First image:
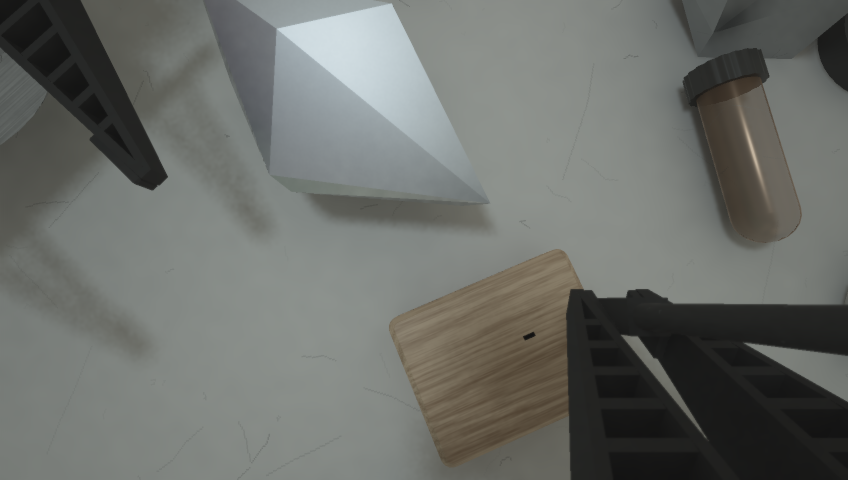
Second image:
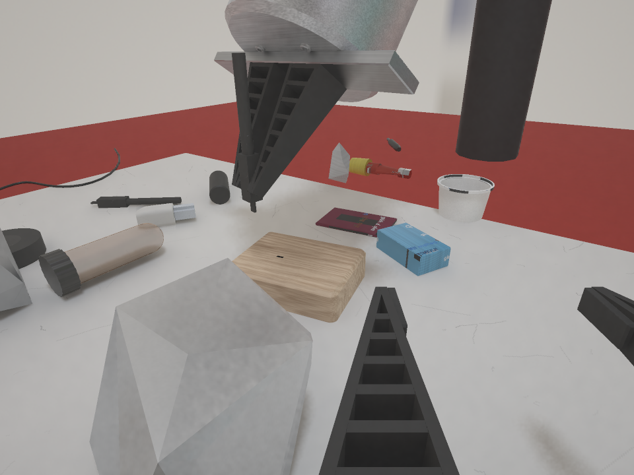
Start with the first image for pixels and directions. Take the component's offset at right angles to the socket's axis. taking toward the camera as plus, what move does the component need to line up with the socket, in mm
+7.5 mm
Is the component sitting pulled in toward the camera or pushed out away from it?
Pushed out away from the camera, 7.5 mm.
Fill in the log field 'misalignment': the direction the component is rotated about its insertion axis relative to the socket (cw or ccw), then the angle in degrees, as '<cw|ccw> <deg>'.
cw 23
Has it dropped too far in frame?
No
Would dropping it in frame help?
Yes
